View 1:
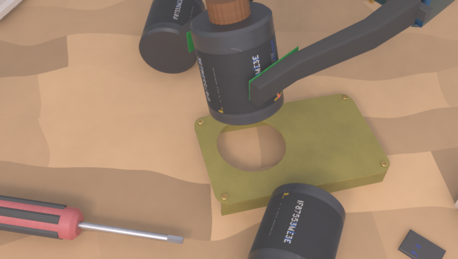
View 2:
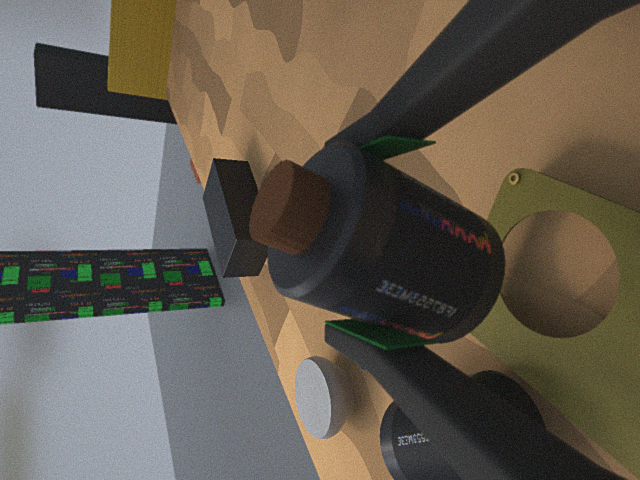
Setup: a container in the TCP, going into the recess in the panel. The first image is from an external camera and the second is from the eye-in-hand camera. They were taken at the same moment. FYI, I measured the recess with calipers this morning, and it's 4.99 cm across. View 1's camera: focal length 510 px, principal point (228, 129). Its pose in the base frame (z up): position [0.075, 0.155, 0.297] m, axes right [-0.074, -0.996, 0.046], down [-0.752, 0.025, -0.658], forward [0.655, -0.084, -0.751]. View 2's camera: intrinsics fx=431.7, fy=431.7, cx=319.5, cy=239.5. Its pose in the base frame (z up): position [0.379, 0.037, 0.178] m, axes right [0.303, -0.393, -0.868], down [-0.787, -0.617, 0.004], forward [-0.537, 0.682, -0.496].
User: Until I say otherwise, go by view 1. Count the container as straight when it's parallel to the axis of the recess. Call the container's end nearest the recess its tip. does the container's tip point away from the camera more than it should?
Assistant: no
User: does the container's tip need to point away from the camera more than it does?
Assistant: yes
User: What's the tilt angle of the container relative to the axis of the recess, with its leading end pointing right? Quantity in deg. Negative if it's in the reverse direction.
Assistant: +14
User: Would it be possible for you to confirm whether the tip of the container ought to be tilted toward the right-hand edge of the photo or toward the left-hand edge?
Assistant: It ought to be tilted toward the left-hand edge.
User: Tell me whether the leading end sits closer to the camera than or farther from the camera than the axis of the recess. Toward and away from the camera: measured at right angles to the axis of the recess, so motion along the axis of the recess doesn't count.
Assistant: closer
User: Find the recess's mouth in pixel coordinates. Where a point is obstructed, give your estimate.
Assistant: (251, 143)
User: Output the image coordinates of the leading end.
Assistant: (246, 106)
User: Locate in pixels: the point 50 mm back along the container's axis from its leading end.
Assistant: (233, 34)
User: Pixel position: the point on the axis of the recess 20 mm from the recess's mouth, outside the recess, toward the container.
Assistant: (253, 125)
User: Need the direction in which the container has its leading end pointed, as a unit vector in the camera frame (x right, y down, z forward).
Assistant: [0.18, 0.82, 0.54]
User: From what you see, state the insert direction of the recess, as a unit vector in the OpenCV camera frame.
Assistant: [-0.05, 0.66, 0.75]
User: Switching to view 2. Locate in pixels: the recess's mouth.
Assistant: (549, 273)
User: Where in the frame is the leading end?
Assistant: (447, 277)
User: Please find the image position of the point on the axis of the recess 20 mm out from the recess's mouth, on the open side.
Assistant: (516, 275)
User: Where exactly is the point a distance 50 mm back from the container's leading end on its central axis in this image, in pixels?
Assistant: (336, 228)
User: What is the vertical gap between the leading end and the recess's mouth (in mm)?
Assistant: 45.3 mm
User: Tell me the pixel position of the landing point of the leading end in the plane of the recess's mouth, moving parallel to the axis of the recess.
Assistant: (527, 272)
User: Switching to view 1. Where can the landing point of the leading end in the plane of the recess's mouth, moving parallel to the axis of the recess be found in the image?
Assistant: (242, 150)
